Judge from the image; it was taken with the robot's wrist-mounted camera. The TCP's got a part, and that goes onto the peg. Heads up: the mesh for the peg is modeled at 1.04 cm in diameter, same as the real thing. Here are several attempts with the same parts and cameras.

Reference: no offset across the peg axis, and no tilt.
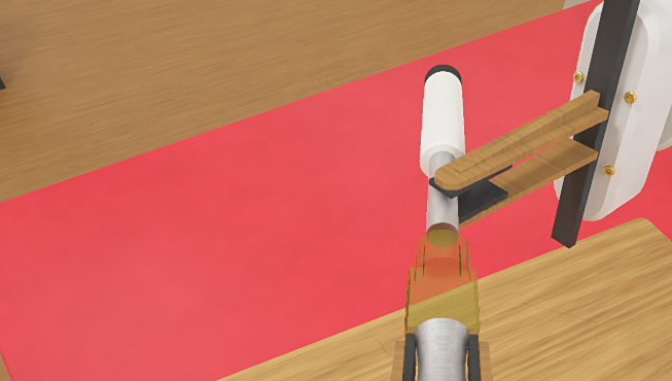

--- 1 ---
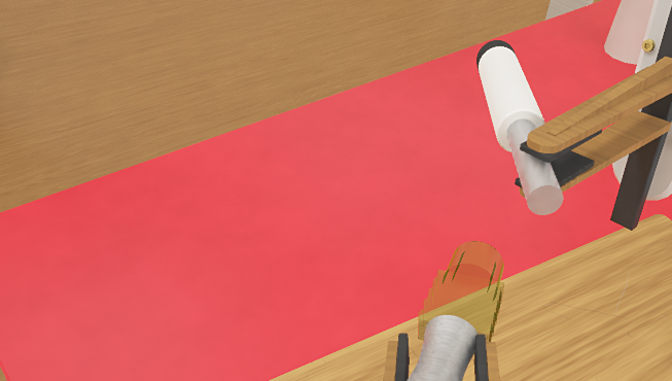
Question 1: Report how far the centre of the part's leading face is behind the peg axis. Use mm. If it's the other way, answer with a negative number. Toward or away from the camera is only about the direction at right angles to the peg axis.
15
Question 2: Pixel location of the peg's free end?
x=545, y=200
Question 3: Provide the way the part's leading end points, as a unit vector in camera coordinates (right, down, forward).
[0.28, -0.52, 0.81]
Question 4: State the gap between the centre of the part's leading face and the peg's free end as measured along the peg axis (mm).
3 mm

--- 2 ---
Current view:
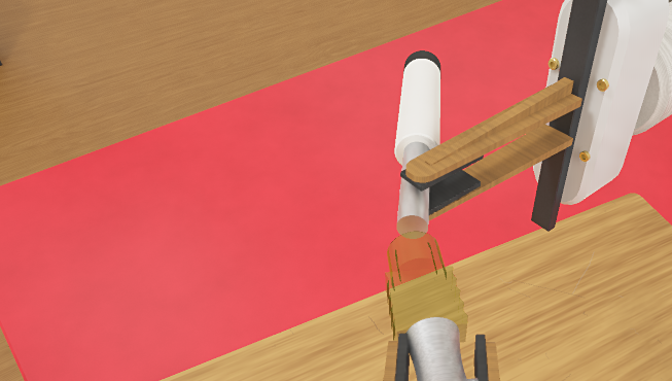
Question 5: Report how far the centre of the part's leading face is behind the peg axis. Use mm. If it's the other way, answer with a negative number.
-2
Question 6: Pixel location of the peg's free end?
x=412, y=227
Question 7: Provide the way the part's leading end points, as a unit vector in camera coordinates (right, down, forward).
[-0.16, -0.62, 0.77]
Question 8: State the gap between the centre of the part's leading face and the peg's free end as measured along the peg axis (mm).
13 mm

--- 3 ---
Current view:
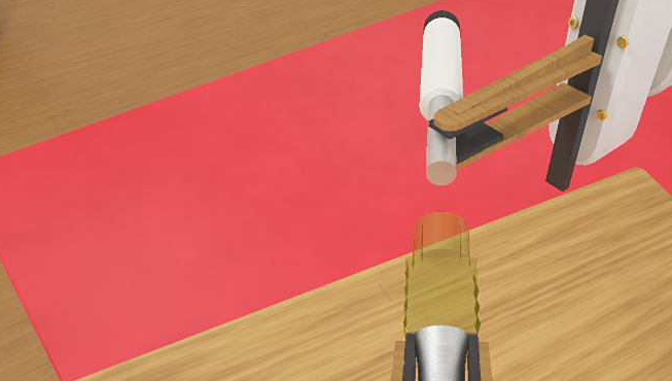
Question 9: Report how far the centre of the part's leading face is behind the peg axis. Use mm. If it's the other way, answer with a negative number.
-4
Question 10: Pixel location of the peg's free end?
x=441, y=173
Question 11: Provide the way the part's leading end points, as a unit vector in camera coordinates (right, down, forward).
[0.02, -0.83, 0.56]
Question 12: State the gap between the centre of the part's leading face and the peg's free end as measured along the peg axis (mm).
31 mm

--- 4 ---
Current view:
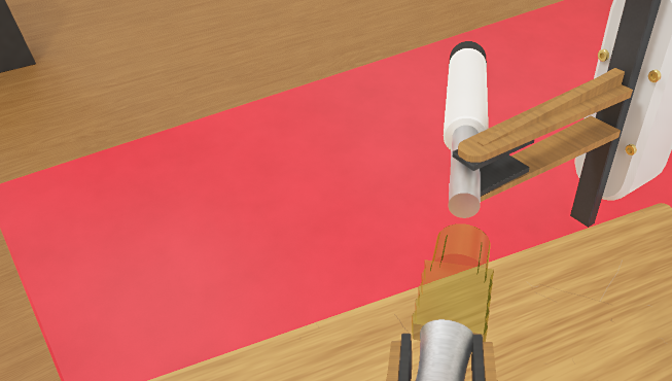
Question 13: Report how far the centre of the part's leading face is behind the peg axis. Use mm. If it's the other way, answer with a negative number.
0
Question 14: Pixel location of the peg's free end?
x=464, y=205
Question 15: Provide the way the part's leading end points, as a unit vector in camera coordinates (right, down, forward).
[0.17, -0.70, 0.70]
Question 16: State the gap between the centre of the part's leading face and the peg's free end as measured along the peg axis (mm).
18 mm

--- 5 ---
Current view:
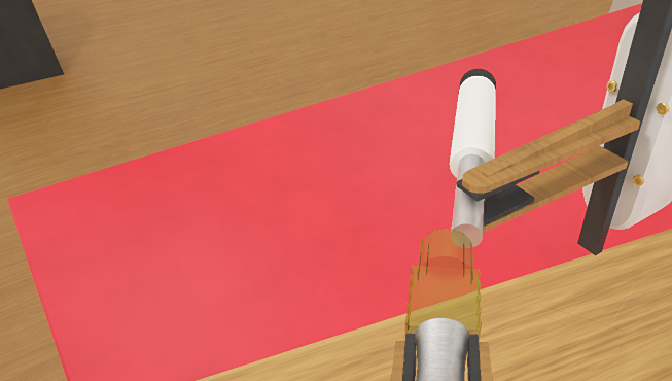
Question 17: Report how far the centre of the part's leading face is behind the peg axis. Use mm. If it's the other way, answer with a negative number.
-4
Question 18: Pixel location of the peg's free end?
x=466, y=236
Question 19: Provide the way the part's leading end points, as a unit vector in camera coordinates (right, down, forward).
[0.06, -0.65, 0.76]
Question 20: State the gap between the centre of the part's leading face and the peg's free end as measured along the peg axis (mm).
12 mm
